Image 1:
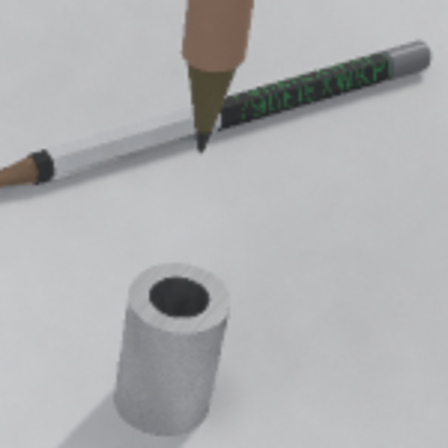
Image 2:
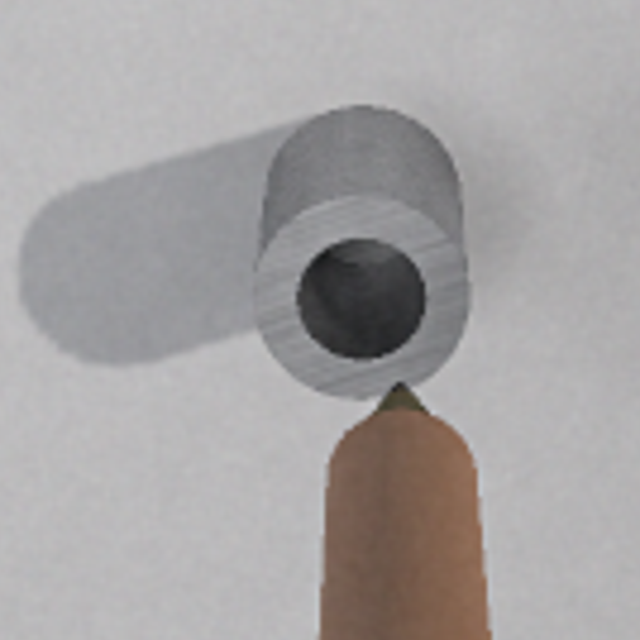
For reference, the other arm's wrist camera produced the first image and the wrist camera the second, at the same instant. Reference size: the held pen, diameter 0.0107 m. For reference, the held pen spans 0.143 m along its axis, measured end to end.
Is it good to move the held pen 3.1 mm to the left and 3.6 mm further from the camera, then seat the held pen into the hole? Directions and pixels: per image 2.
Not yet. Swing the held pen's rear end 3° further from the camera, pivoting on its leading end. Then make that move, and slide it straight in.

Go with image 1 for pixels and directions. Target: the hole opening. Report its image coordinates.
(179, 297)

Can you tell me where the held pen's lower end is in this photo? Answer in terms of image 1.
(201, 151)

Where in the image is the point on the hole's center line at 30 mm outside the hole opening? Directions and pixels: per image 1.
(201, 168)

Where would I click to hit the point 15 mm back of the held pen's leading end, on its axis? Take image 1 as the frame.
(210, 77)

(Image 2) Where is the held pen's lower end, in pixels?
(399, 388)

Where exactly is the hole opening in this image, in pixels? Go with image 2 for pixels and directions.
(361, 299)

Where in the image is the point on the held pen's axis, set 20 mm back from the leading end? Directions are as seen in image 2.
(401, 481)

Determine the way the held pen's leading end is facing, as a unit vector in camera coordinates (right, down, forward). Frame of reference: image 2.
[0.00, -0.33, 0.94]

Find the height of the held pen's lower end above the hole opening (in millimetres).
30.0

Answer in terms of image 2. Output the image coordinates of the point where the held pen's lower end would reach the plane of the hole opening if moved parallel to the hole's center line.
(397, 260)

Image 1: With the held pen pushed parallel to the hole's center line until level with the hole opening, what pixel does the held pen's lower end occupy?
(179, 280)
